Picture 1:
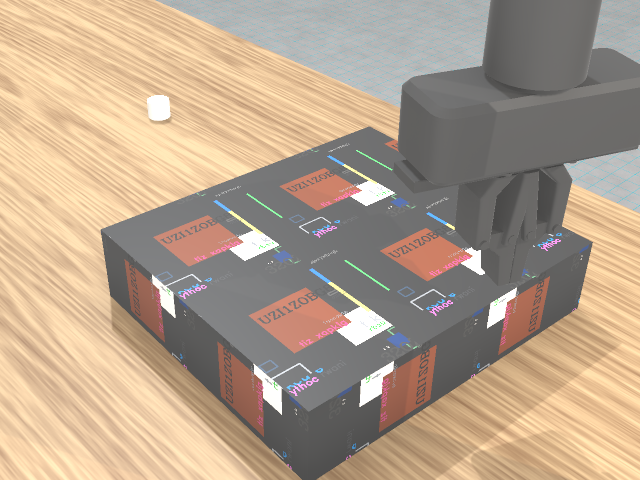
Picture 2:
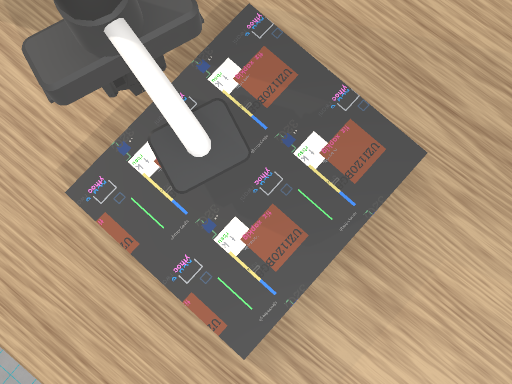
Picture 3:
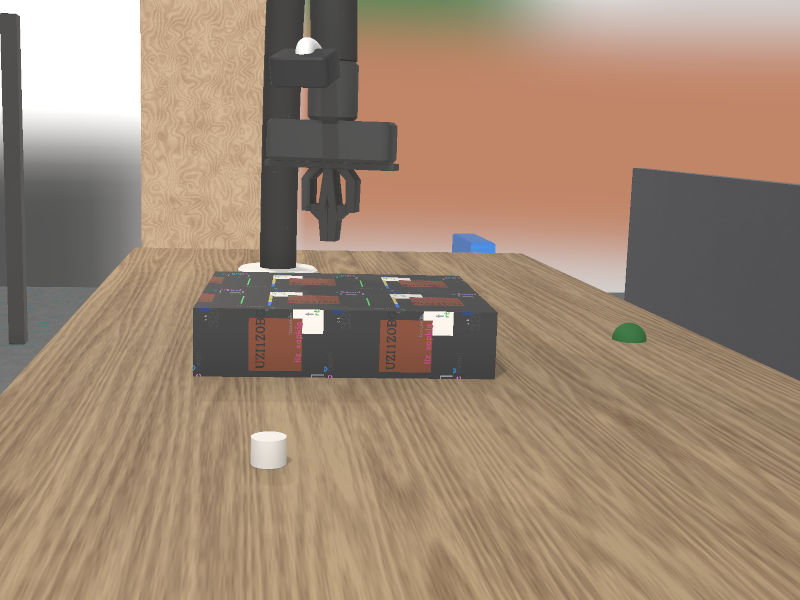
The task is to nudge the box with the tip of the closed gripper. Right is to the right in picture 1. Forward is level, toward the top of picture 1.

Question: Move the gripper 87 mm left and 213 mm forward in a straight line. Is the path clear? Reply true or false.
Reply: true
